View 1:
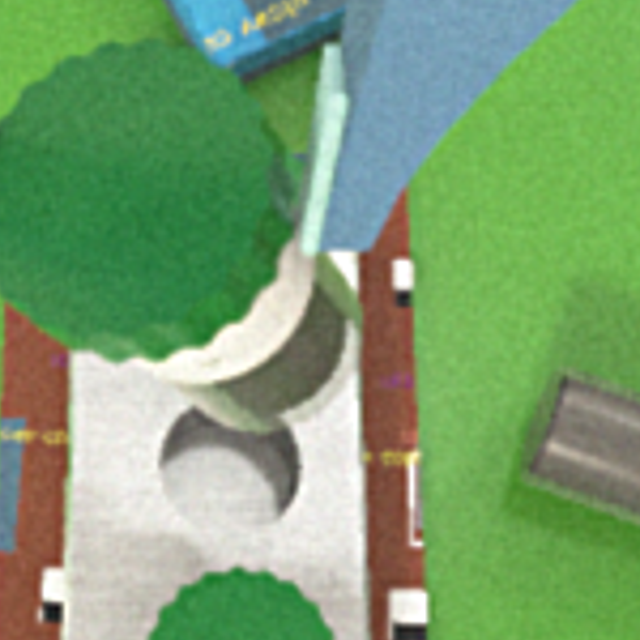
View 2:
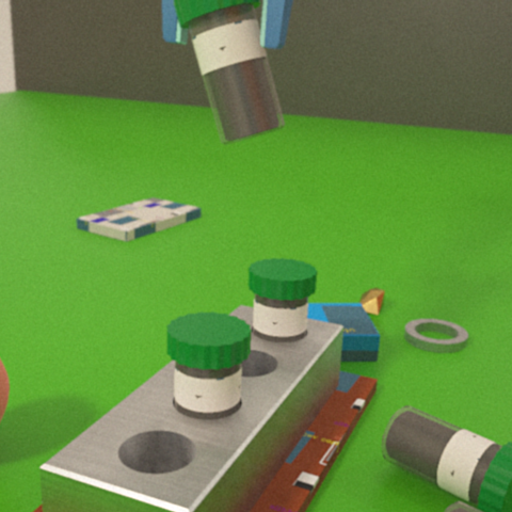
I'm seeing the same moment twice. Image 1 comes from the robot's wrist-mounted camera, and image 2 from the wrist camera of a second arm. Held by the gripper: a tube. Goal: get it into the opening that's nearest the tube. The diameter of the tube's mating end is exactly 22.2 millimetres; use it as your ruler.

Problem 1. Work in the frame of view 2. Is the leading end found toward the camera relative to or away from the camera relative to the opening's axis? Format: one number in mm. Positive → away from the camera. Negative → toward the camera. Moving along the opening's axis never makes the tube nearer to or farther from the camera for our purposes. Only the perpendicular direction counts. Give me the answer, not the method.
-1.7
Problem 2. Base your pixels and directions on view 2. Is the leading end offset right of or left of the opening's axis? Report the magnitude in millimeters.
1.0 mm left
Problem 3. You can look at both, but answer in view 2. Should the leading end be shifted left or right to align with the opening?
right
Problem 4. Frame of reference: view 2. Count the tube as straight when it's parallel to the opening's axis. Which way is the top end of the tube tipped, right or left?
It's tipped left.
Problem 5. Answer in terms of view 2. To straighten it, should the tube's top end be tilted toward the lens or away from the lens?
Toward the lens, 9 degrees.
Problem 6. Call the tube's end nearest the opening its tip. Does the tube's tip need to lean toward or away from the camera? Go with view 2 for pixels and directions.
It needs to lean away from the camera.
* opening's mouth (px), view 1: (230, 465)
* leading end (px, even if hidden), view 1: (268, 337)
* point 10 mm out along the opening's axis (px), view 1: (233, 453)
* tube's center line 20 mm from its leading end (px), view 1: (216, 284)
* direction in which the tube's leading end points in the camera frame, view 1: [0.34, 0.33, 0.88]
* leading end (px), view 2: (253, 136)
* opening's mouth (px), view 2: (247, 362)
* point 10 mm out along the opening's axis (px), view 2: (248, 338)
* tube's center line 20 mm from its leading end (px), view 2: (237, 77)
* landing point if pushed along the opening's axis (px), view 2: (244, 364)
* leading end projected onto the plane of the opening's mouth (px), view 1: (228, 476)
